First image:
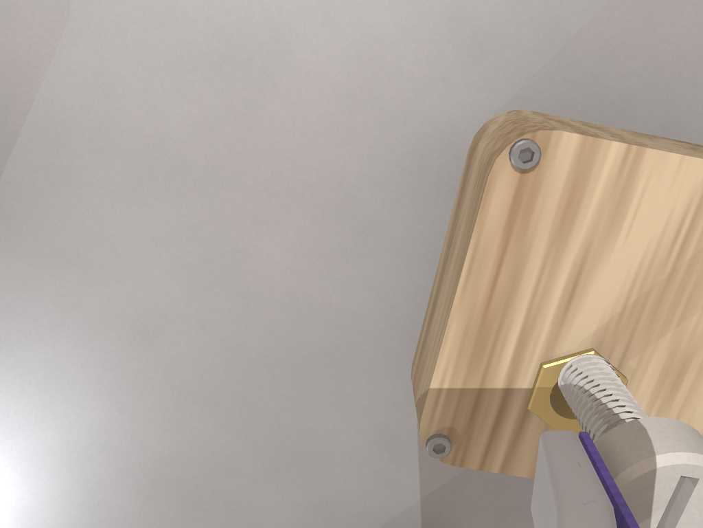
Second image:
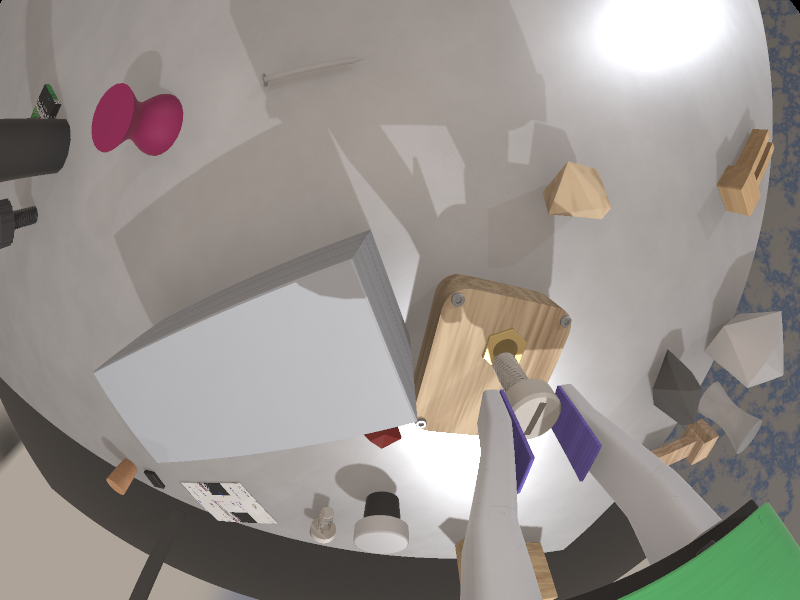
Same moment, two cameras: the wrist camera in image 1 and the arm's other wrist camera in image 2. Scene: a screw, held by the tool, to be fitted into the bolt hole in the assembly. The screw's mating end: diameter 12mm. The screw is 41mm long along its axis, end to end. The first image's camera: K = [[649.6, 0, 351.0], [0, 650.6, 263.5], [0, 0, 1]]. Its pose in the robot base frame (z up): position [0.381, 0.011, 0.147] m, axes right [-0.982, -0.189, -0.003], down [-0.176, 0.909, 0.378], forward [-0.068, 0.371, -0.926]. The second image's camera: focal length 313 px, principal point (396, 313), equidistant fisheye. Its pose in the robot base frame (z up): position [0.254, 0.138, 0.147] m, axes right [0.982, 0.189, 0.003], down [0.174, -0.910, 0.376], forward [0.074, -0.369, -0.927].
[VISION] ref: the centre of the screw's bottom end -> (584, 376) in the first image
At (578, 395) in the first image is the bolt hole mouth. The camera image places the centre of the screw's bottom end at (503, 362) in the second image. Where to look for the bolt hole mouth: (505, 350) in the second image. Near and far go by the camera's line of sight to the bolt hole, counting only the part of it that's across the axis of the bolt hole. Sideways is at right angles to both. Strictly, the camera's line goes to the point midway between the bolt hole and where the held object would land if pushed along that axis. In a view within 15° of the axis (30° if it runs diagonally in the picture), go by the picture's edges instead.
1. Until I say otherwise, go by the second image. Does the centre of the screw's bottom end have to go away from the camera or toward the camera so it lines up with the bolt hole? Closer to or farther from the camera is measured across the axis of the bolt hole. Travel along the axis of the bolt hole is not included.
Toward
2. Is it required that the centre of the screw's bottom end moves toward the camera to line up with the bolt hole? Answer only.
Yes
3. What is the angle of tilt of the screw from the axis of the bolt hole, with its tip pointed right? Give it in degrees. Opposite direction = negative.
0
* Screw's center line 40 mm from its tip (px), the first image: (669, 512)
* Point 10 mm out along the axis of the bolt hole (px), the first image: (593, 423)
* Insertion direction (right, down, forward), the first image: [0.00, -0.38, 0.93]
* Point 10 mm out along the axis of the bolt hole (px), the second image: (512, 361)
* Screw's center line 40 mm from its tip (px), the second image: (534, 418)
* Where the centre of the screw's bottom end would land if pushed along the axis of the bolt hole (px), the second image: (502, 361)
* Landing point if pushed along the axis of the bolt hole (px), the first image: (583, 373)
